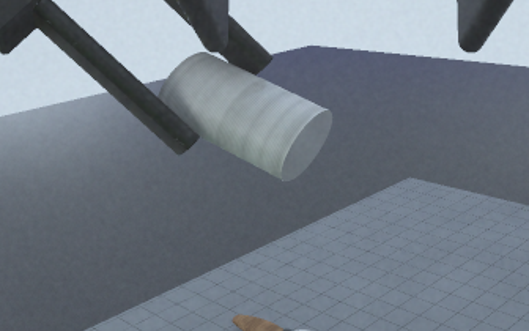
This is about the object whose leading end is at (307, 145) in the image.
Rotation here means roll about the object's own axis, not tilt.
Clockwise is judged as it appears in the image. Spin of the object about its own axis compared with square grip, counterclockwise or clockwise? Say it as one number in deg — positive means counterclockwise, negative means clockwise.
-22
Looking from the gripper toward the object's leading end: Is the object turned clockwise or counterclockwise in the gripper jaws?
counterclockwise
